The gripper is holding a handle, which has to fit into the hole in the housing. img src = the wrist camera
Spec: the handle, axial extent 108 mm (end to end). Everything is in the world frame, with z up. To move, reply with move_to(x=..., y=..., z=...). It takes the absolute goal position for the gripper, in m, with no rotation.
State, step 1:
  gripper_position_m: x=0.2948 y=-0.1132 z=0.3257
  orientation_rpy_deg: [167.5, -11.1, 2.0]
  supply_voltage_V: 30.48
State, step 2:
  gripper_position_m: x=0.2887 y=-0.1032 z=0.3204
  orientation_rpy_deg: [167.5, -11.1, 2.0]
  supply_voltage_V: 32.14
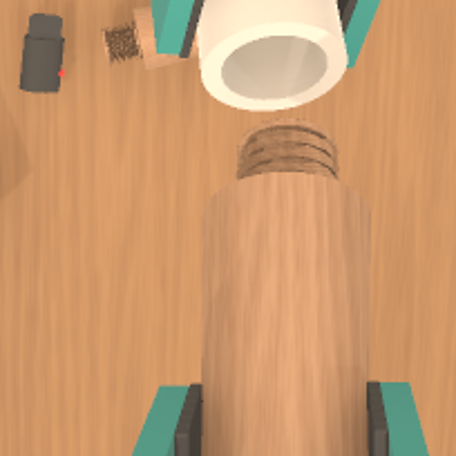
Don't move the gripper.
move_to(x=0.2887, y=-0.1032, z=0.3204)
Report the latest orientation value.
[167.5, -11.1, 2.0]
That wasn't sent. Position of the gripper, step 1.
x=0.2948 y=-0.1132 z=0.3257
